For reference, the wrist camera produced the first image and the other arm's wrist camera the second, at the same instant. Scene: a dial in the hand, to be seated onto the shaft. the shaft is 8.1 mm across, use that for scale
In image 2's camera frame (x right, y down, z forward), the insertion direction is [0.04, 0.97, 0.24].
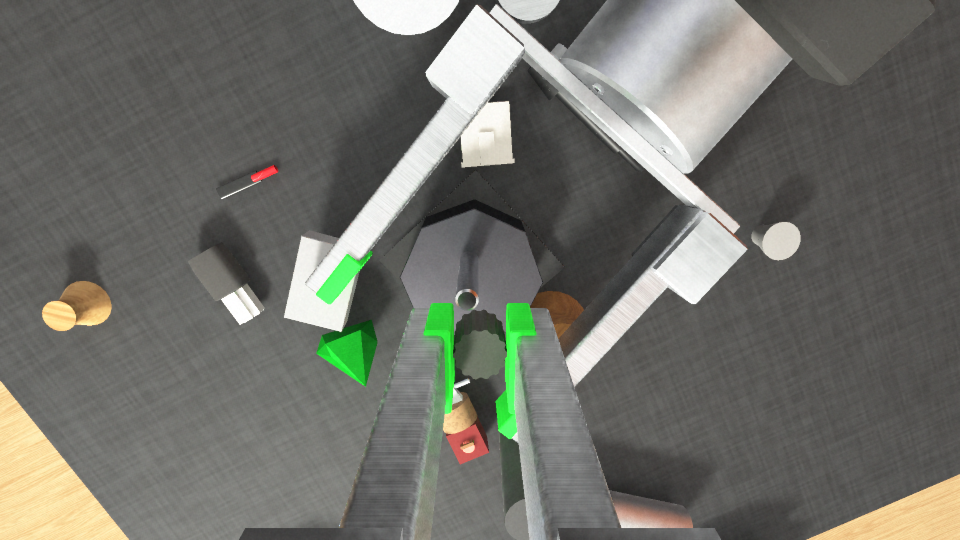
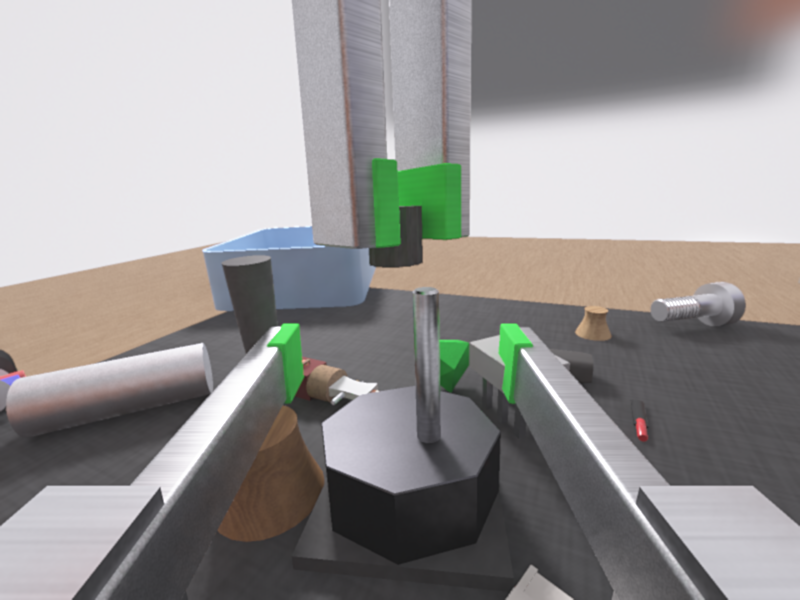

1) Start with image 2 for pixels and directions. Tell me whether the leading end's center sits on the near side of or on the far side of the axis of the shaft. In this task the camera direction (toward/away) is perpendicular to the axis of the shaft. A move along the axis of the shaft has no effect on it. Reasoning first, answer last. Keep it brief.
Image 2: leading end at [396, 263], shaft at [425, 289]
Image 1: leading end at [479, 332], shaft at [466, 300]
Let g be the gap along the axis, d the offset away from image 2's camera, and s the offset to the right in image 2
s ≈ -8.8 mm
In image 2 it looks 8.2 mm out along the axis: 0.98 g + 0.21 d + 0.01 s = 8.2
In image 1 it looks 10.4 mm out along the axis: 0.36 g + 0.74 d - 0.57 s = 10.4
Solving: g = 7.7 mm, d = 3.5 mm
Final answer: far side

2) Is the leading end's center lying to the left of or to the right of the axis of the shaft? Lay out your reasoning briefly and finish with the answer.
Leading end at [396, 263], shaft at [425, 289]
Gap along the axis ≈ 7.7 mm
Pushed straight on, it lands at [397, 287]
Its miss has a component of 28.4 px left
Scale that way ≈ 3.24 px/mm
Offset = 28.4 / 3.24 = 8.8 mm
Final answer: left

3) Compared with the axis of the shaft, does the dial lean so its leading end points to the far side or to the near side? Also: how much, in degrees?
far side, 1 degree

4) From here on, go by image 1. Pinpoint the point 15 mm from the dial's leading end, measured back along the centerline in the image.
[480, 352]

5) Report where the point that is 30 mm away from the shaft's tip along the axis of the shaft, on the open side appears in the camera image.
[464, 337]

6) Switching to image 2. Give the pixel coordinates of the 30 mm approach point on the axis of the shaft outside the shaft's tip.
[423, 186]

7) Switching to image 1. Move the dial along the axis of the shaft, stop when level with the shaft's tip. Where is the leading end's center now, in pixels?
[479, 323]

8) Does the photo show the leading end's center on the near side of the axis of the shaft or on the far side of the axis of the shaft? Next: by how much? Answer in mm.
far side, 8.4 mm
